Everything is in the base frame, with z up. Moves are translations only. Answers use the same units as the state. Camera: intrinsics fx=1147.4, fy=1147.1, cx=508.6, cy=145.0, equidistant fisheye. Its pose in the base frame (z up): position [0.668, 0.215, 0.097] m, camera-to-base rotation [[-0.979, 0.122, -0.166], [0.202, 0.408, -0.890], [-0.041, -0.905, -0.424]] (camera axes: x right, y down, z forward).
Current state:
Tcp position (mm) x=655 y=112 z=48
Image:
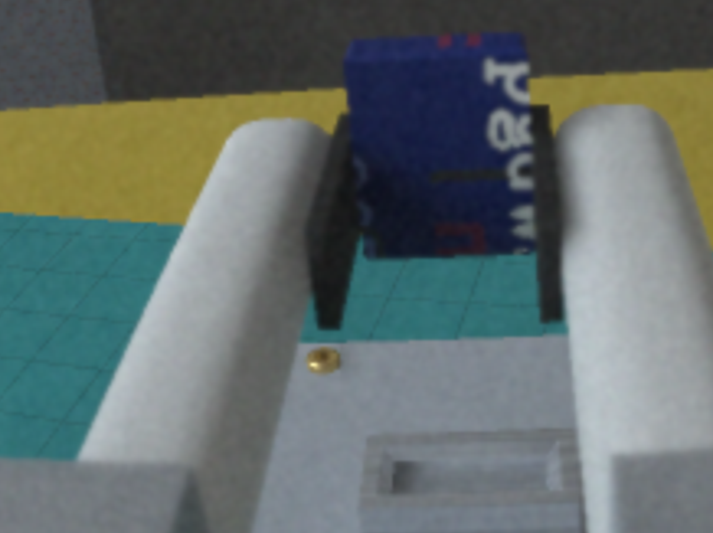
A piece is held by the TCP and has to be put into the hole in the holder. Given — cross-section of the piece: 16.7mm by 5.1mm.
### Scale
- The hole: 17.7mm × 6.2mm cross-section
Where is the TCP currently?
x=655 y=112 z=48

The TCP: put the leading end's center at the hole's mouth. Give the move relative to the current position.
x=0 y=0 z=-29

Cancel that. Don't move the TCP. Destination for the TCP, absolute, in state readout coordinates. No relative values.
x=655 y=112 z=48
